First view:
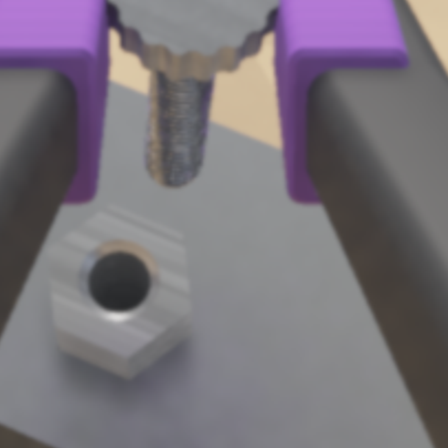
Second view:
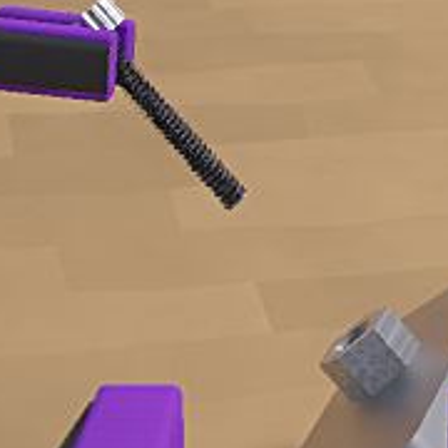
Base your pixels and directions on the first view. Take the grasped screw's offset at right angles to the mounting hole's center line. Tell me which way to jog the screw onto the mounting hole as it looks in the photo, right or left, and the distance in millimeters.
Left, 7 millimeters
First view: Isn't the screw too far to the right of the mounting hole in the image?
Yes
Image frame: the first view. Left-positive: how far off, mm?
-7 mm
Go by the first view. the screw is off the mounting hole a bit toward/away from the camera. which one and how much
away, 1 mm
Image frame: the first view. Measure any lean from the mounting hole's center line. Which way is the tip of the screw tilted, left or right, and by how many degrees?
Left, 2.5 degrees
